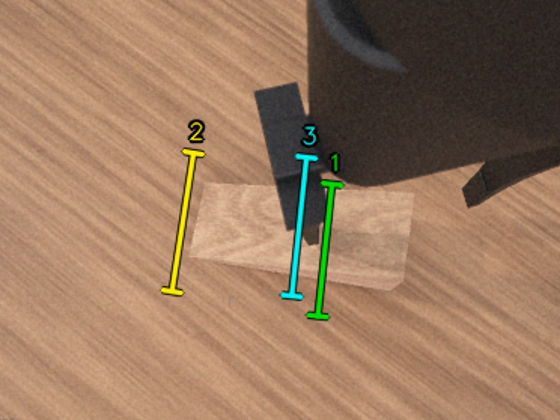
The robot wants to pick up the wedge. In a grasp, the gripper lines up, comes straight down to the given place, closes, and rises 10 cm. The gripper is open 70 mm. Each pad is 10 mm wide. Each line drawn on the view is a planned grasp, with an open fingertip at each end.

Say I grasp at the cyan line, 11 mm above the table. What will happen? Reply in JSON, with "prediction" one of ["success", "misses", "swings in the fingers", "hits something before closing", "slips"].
{"prediction": "success"}
